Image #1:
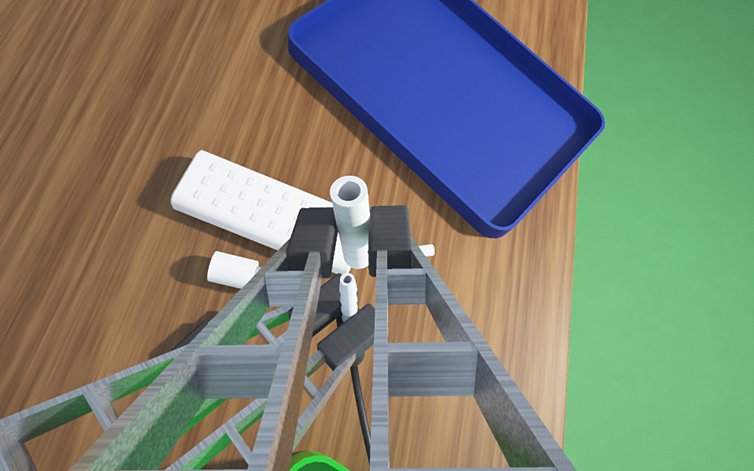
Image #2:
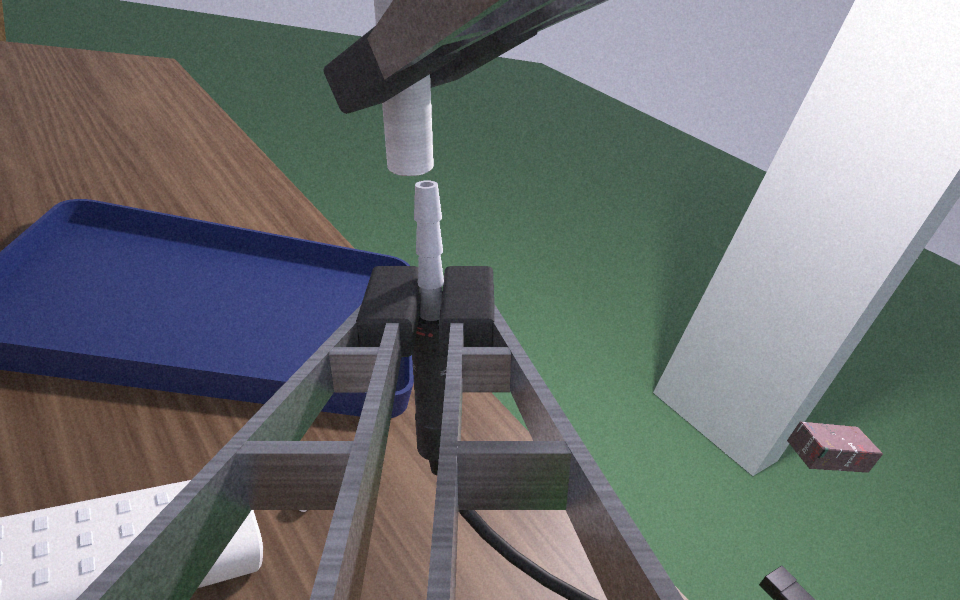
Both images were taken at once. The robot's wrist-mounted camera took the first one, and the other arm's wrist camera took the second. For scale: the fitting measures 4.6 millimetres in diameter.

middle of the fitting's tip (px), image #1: [347, 279]
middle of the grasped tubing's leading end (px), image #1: [358, 255]
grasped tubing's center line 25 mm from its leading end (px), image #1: [350, 203]
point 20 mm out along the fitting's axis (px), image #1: [344, 237]
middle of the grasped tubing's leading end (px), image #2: [410, 167]
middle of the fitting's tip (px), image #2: [426, 184]
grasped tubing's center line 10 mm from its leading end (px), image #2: [407, 108]
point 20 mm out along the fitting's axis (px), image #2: [420, 51]
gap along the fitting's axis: 0.6 mm
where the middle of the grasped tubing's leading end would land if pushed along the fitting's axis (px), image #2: [410, 171]
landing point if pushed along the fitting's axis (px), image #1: [358, 257]
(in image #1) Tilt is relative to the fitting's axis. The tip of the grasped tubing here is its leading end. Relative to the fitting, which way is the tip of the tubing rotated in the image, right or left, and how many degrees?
Right, 3.3 degrees
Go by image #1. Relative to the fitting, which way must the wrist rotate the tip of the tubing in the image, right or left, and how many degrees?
Left, 3.3 degrees
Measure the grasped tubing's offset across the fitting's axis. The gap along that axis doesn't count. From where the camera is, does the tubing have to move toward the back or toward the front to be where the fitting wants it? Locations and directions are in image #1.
front
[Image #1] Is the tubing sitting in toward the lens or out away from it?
out
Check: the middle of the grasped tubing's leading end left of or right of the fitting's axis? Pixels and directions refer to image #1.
right
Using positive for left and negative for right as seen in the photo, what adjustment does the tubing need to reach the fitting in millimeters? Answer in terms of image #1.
+3.1 mm
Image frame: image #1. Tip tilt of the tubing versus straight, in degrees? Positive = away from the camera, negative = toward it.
+3.1°
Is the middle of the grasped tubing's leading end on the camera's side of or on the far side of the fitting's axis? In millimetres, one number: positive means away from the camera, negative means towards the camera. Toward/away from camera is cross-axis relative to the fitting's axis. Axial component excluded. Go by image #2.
6.6
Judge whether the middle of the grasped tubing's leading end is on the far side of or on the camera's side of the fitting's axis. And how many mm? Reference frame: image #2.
far side, 6.6 mm
